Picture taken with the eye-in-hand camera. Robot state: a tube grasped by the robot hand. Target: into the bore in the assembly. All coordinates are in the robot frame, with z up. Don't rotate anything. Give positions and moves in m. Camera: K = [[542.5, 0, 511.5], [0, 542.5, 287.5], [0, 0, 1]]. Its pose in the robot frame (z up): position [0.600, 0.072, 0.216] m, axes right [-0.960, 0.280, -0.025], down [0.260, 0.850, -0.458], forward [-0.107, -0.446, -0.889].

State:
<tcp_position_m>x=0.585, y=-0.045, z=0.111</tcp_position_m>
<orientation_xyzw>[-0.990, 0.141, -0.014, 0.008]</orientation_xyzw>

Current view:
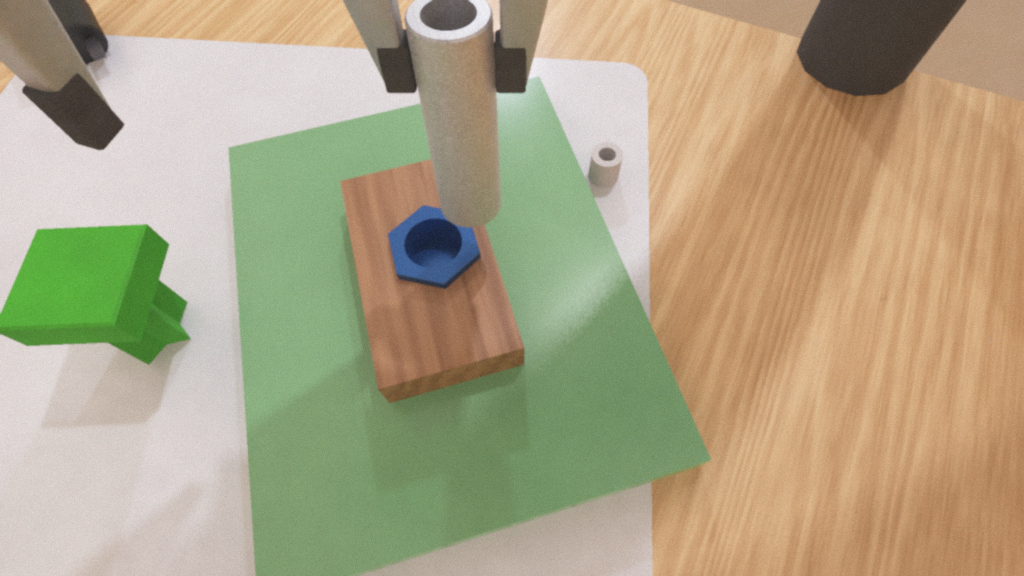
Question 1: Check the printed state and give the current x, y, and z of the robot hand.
x=0.585, y=-0.045, z=0.111
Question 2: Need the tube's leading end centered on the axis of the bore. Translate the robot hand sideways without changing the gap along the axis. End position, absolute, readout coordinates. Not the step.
x=0.601, y=-0.050, z=0.111
